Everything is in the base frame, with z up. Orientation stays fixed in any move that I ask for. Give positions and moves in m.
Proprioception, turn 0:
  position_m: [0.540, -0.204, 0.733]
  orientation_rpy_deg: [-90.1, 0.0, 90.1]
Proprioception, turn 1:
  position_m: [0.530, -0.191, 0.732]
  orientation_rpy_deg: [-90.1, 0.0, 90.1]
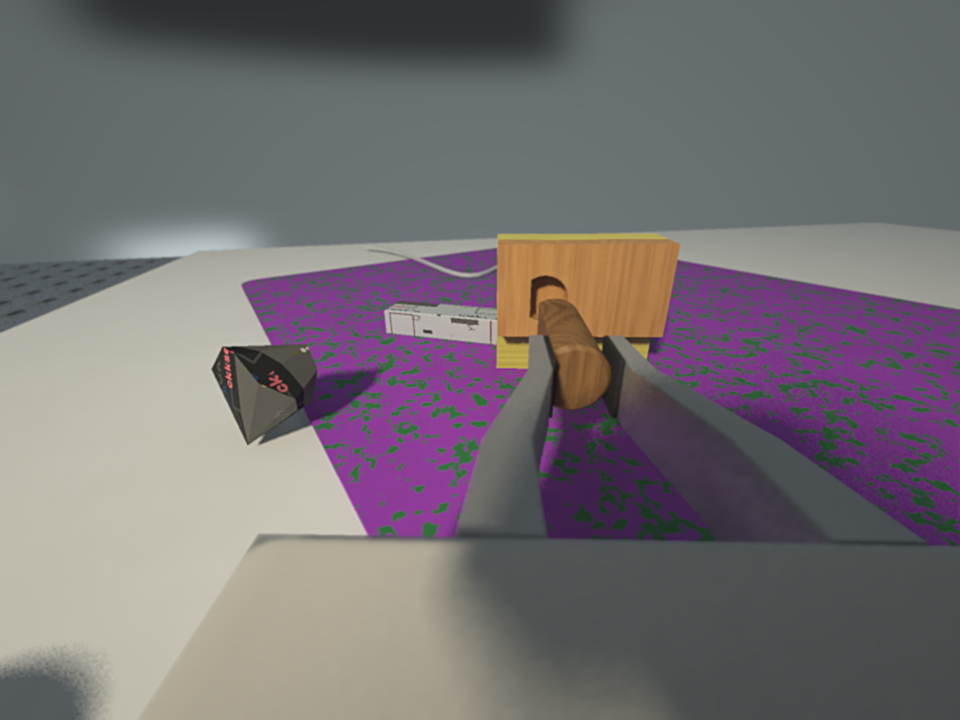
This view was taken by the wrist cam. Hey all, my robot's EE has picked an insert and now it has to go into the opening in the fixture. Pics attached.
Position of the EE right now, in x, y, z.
[0.530, -0.191, 0.732]

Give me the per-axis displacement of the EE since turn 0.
[-0.010, 0.013, -0.001]
